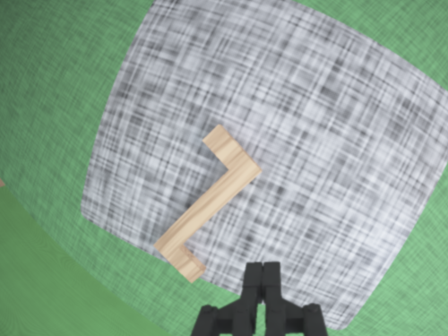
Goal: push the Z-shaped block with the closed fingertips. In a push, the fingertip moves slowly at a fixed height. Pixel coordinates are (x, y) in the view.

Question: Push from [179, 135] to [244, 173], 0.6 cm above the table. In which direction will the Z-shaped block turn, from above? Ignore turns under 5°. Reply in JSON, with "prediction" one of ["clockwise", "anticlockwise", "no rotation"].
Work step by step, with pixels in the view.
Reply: In the view, it goes mostly right.
The center of mass is at [203, 209].
The push's line passes above the center of mass.
Pushing right, above the center of mass, turns it clockwise.
Answer: {"prediction": "clockwise"}
